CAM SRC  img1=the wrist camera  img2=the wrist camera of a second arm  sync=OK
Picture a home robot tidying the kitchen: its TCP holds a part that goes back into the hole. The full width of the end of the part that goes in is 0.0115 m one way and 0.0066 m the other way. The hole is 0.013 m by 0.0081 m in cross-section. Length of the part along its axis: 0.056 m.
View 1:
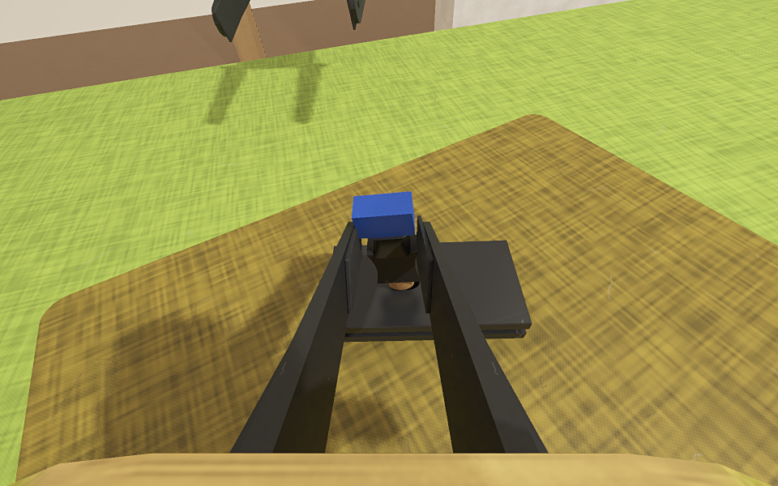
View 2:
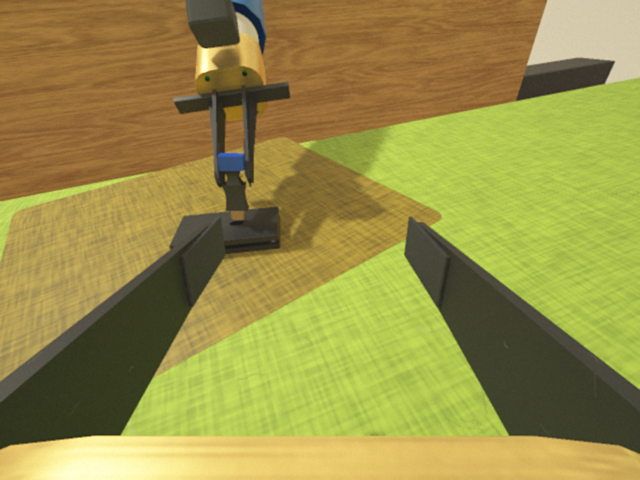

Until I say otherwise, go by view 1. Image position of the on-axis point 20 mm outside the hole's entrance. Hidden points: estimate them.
(405,256)
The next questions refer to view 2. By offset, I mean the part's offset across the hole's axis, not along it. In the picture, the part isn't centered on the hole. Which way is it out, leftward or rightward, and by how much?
Rightward, 2.5 mm
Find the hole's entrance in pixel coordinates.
(236,223)
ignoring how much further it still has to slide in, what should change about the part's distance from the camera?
make it closer
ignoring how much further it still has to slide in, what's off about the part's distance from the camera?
it's too far
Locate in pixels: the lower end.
(238,218)
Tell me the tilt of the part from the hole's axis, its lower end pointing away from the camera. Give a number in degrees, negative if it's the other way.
-5
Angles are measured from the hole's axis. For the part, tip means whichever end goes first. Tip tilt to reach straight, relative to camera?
5° away from the camera.
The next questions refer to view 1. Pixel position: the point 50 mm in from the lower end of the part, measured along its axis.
(384,216)
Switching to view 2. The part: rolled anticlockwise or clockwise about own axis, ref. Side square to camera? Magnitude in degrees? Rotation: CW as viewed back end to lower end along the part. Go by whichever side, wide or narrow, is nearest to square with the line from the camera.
Can't tell exactly from this view: somewhere between 31° clockwise and 4° anticlockwise. A closer look or another angle would help.
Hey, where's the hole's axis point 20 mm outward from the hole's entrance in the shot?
(231,203)
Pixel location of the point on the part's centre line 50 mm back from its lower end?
(231,162)
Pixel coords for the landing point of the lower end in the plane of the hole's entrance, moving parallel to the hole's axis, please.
(239,221)
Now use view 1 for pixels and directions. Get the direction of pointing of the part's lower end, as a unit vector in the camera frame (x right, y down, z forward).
[0.14, 0.55, 0.82]
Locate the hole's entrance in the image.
(405,282)
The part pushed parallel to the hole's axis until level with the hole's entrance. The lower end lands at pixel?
(401,287)
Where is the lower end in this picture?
(401,283)
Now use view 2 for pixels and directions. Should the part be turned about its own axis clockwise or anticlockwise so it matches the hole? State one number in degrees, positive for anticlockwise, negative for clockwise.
2
